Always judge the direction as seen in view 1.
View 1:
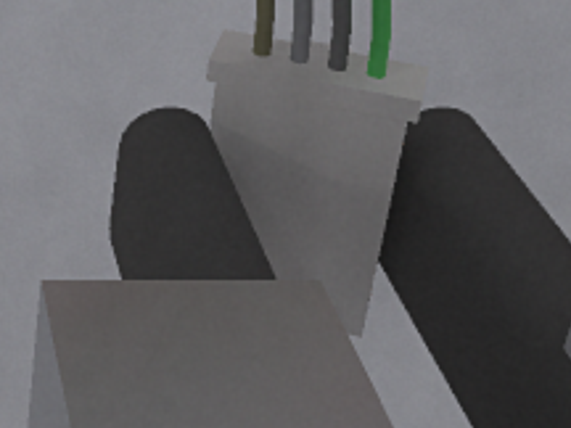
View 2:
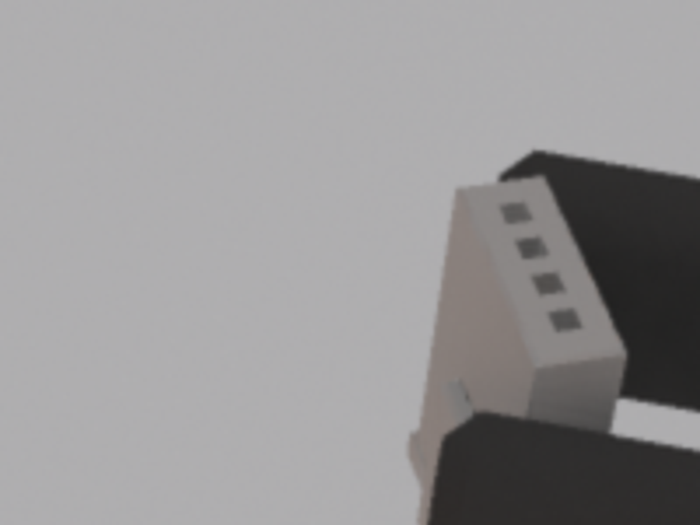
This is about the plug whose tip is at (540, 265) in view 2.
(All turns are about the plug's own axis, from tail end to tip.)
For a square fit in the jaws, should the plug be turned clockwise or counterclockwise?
Counterclockwise
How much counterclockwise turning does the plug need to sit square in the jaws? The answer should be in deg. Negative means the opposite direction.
26
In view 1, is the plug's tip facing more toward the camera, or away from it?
Away
